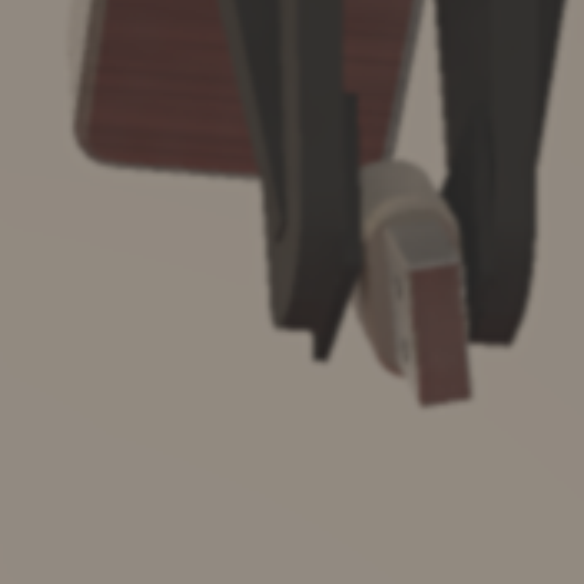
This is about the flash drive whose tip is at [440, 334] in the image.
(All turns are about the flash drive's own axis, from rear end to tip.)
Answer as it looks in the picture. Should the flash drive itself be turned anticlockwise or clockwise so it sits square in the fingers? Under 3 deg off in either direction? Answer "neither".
clockwise
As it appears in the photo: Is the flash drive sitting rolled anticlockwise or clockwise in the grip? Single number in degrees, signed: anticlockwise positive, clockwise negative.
14
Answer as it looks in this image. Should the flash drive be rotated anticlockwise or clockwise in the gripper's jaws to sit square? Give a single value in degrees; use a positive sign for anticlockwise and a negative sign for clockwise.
-14
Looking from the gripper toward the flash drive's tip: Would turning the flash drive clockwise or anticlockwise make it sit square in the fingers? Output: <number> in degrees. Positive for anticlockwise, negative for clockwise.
14
